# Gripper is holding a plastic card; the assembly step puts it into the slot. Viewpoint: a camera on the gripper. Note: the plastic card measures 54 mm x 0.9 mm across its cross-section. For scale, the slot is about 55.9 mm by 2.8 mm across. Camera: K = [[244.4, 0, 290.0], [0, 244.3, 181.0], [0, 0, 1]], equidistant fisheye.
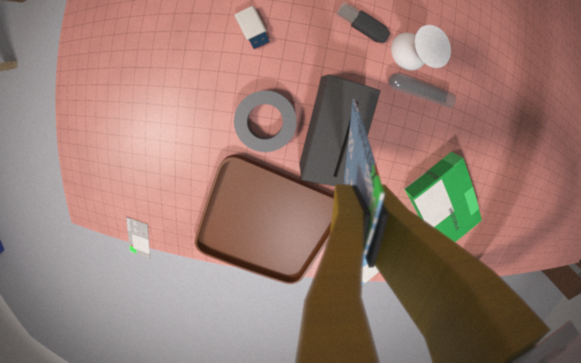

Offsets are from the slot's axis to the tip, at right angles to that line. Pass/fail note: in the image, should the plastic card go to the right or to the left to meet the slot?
To the right
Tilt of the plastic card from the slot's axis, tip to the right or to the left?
right
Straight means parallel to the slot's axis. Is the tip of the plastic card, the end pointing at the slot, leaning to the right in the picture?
Yes
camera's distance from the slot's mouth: 17.2 cm
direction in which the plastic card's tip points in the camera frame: [0.14, -0.58, 0.80]
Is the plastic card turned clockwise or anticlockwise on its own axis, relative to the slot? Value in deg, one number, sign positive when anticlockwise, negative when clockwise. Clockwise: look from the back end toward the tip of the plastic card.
13
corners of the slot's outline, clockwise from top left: (355, 100), (359, 102), (336, 177), (333, 176)
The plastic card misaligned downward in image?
No
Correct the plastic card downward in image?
Yes
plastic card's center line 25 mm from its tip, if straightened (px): (360, 151)
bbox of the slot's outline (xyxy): [333, 100, 359, 177]
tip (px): (349, 141)
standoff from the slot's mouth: 20.5 mm
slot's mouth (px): (346, 140)
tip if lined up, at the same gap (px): (353, 147)
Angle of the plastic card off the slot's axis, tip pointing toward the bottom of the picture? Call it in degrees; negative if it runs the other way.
-14
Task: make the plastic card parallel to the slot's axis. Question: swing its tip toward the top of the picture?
no
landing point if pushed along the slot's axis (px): (341, 134)
